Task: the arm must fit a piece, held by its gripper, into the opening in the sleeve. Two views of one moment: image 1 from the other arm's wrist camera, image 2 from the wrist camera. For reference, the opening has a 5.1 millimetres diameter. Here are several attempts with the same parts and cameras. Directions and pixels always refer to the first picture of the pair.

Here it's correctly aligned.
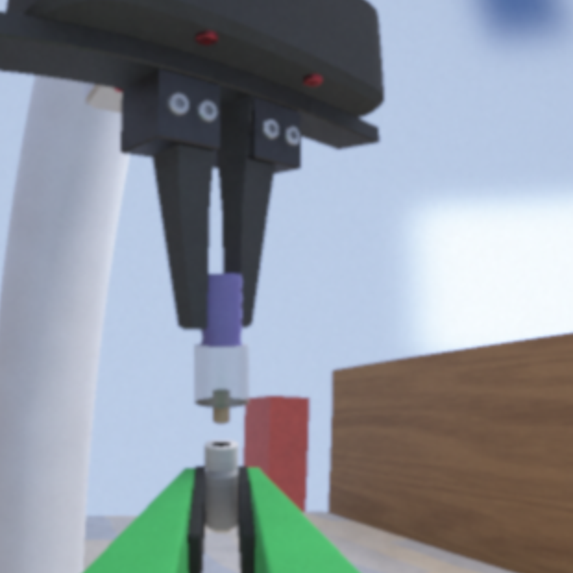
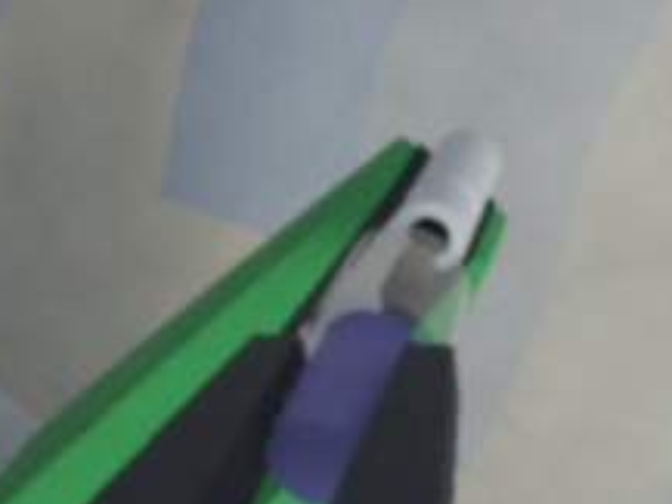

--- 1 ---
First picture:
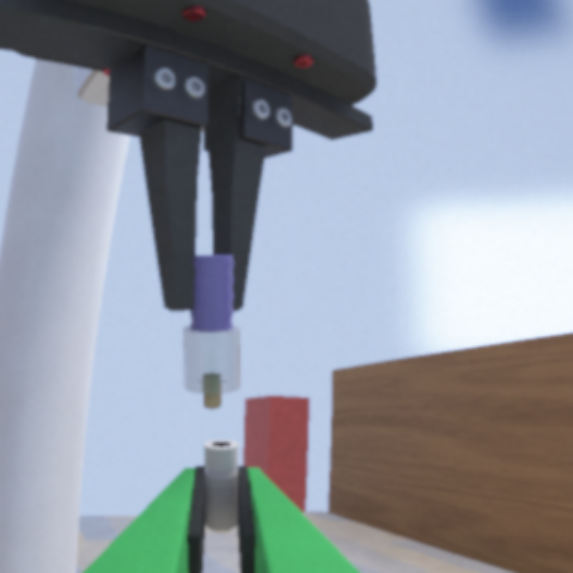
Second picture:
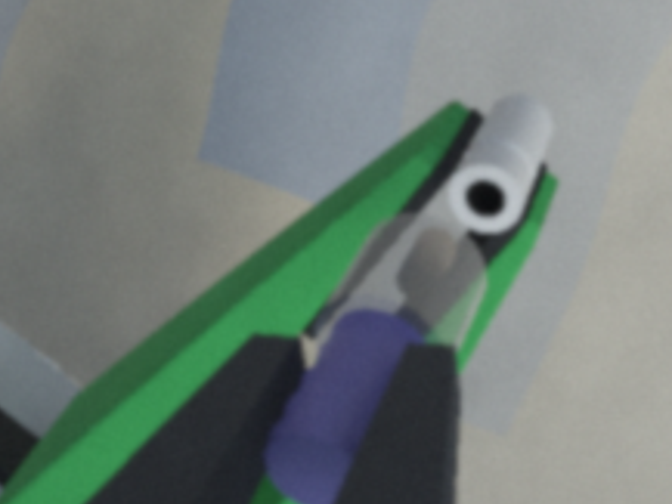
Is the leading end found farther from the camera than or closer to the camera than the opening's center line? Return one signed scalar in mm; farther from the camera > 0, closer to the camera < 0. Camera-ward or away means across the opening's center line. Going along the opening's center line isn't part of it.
-2.2

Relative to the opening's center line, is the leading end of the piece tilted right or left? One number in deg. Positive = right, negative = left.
0

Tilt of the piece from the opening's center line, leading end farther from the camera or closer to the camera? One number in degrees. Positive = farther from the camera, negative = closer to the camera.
5

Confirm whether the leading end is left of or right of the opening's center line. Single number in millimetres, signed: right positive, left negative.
-2.3

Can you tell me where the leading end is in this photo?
[212, 406]

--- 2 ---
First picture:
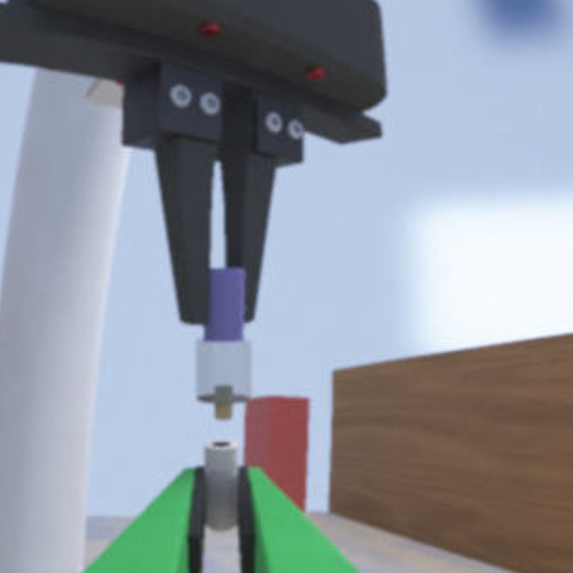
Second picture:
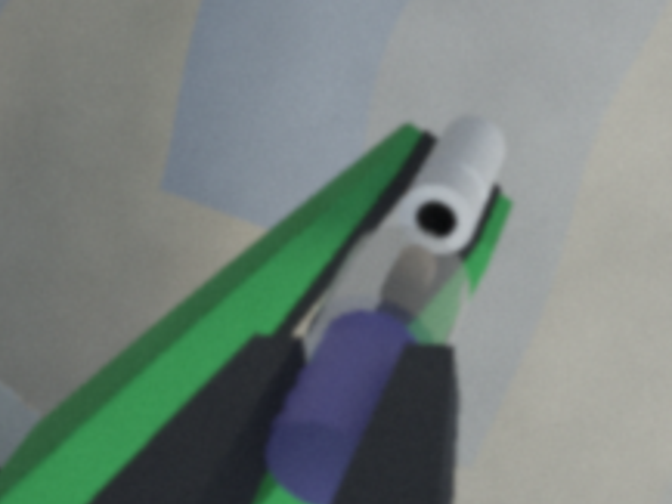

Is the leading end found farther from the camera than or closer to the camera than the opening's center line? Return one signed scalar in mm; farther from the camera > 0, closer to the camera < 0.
-1.6

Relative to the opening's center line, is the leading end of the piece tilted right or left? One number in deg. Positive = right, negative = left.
0

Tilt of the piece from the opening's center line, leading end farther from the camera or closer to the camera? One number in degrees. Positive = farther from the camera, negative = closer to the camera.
0

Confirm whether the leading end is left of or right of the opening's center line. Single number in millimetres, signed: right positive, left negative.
0.5

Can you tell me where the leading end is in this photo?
[223, 418]

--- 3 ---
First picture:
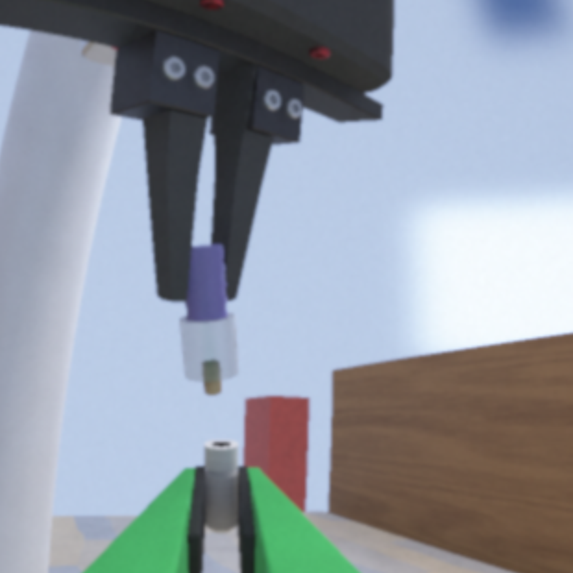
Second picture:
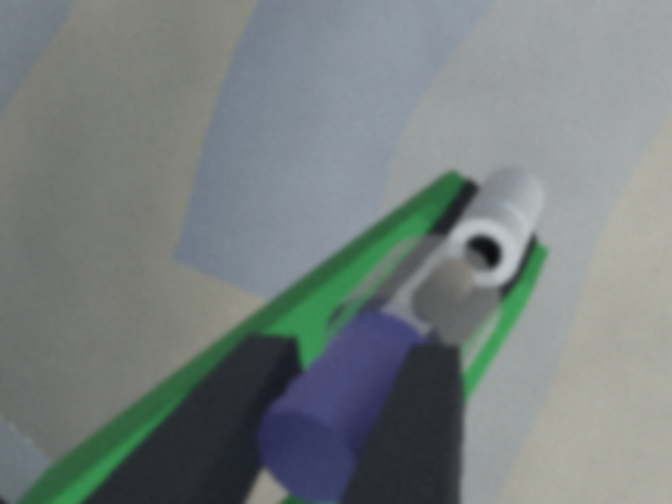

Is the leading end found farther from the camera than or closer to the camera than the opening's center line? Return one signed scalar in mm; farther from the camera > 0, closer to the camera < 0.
1.8

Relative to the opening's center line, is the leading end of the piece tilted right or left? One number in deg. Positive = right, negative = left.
4

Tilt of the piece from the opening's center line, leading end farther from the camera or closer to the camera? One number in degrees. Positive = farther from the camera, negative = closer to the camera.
9

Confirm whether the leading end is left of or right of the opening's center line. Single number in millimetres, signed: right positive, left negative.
-2.0

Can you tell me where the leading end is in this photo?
[213, 392]
